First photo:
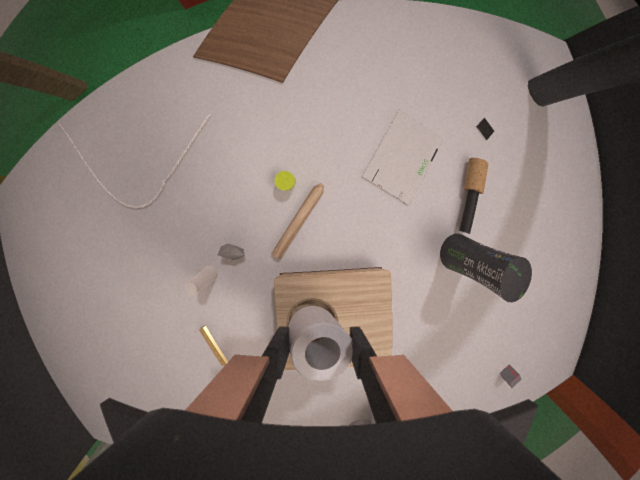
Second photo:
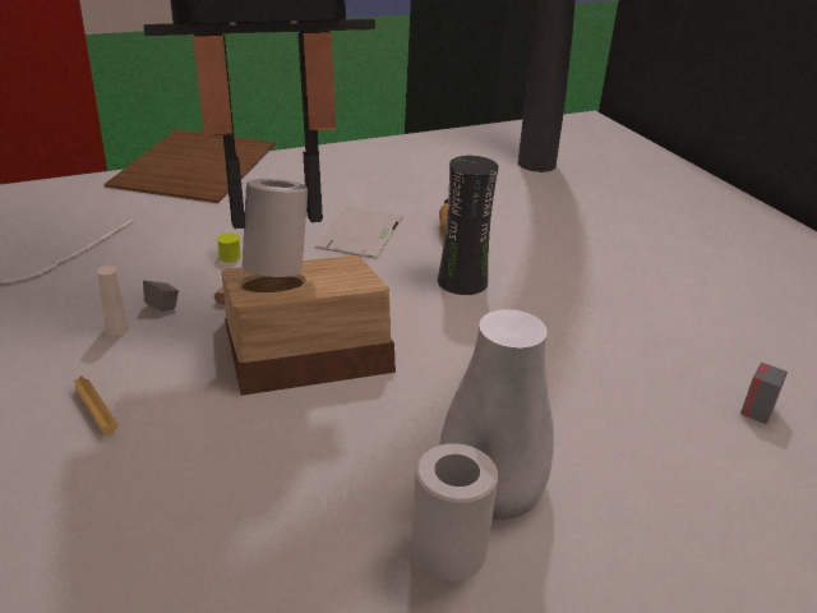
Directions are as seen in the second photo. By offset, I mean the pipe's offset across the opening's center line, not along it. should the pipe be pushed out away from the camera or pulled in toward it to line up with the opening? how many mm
pushed out away from the camera, 2.1 mm
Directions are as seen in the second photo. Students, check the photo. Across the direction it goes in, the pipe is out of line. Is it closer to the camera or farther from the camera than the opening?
Closer
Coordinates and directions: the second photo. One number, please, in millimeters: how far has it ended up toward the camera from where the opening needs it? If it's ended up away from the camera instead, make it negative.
+2.1 mm
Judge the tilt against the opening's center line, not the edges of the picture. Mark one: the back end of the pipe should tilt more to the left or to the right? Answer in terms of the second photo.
left
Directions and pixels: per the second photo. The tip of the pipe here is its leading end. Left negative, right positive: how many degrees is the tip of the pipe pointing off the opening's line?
-8.0°
